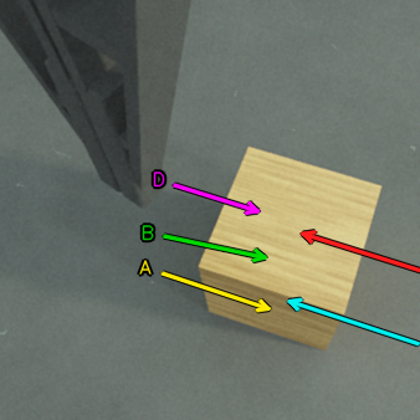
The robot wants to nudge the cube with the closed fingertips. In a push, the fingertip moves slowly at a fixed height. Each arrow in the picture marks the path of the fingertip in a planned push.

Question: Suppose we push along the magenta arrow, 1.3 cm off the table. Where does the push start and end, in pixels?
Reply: From (174, 185) to (257, 210)

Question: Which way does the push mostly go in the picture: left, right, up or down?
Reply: right

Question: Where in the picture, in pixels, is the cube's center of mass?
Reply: (288, 253)

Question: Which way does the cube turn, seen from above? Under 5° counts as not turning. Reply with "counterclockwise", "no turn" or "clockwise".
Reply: clockwise
